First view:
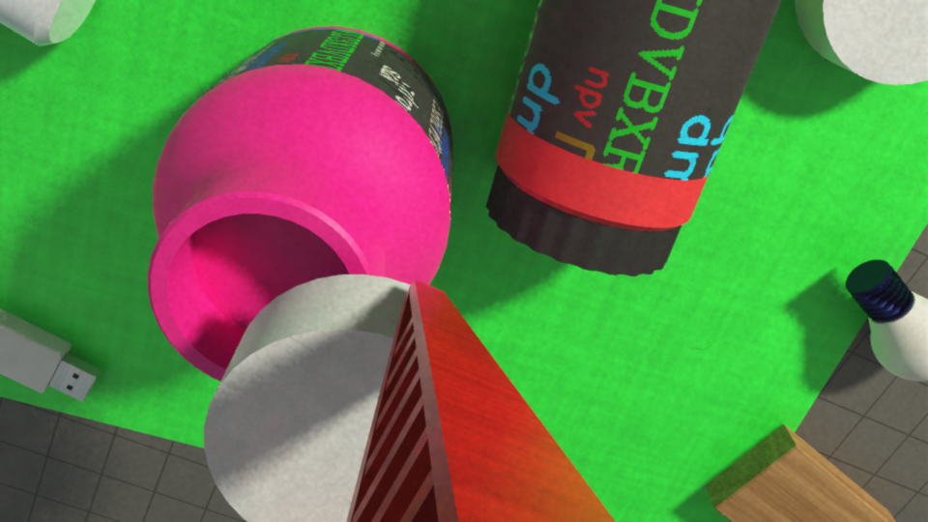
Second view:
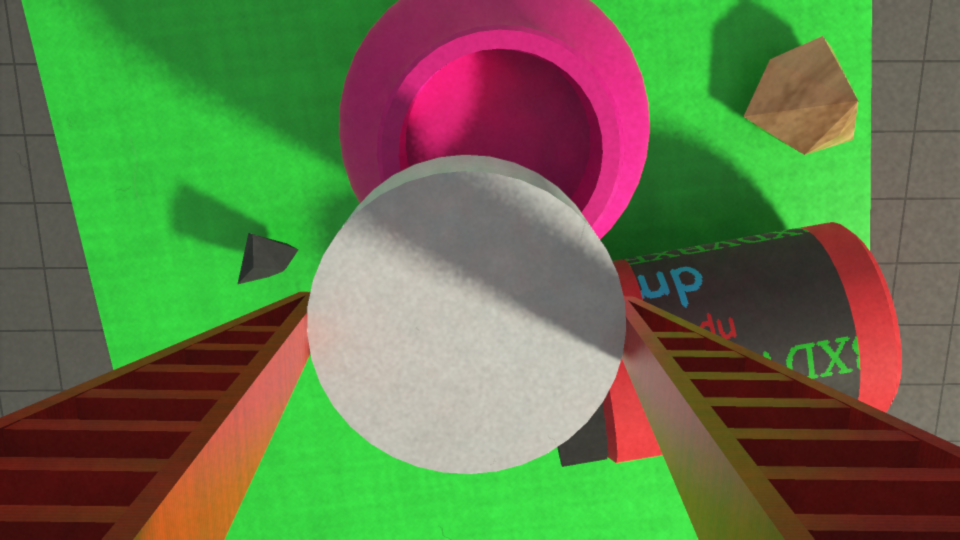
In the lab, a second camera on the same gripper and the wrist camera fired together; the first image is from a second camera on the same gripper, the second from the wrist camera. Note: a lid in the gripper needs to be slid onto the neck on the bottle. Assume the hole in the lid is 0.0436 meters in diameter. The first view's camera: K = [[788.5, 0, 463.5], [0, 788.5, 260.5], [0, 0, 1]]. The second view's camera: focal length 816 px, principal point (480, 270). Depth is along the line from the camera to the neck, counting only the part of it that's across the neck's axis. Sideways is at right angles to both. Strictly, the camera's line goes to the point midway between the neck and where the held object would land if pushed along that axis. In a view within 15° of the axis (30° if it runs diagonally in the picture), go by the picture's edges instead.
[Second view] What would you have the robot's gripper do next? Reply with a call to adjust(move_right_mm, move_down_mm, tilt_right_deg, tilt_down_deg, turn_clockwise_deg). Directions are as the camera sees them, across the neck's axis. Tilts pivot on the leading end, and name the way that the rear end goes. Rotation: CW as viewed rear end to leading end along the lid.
adjust(5.7, -22.5, 0, 0, 0)
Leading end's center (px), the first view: (362, 386)
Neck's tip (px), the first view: (262, 300)
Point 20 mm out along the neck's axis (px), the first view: (233, 360)
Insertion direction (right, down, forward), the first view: [0.00, -0.43, 0.90]
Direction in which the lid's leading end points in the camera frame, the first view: [0.00, -0.43, 0.90]
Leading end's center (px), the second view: (467, 293)
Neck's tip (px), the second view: (500, 154)
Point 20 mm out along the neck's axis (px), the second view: (505, 170)
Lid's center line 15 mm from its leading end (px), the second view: (467, 322)
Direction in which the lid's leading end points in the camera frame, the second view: [-0.01, -0.26, 0.97]
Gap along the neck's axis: 6.0 mm
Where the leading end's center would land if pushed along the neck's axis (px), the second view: (467, 283)
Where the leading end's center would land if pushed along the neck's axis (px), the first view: (365, 368)
